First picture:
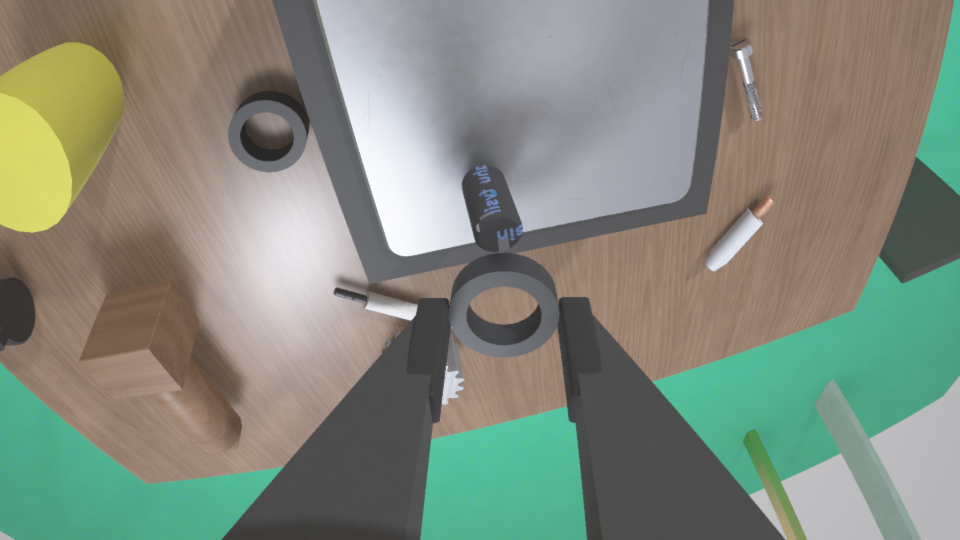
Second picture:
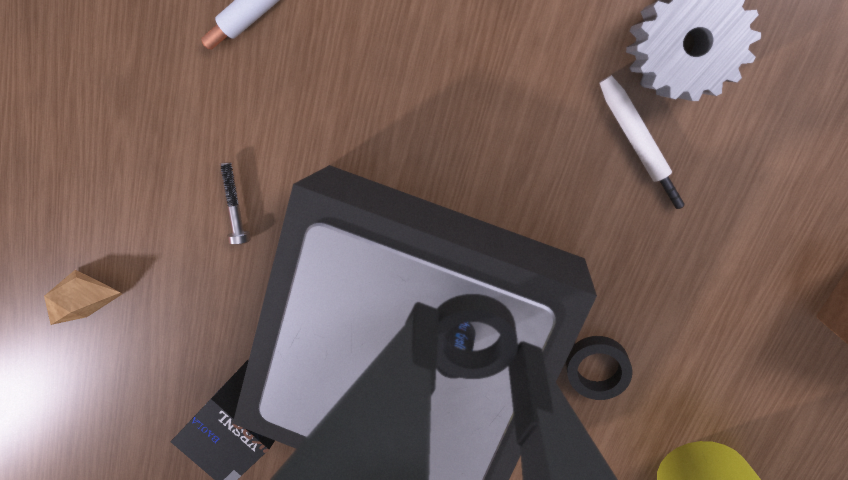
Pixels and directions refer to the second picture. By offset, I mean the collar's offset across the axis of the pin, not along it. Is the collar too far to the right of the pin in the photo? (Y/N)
Y
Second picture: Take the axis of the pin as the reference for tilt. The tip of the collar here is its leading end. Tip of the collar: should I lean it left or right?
Right.
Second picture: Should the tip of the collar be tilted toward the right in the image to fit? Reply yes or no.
yes
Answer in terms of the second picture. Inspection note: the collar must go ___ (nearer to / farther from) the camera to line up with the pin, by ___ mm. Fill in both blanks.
Farther from, 15.7 mm
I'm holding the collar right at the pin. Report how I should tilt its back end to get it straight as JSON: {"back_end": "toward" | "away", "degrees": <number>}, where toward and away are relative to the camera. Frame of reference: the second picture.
{"back_end": "toward", "degrees": 12}
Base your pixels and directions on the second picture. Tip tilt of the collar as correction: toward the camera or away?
As correction, the tip should be tilted 12° away from the camera.
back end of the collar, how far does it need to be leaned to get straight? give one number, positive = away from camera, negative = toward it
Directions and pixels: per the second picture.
-12°
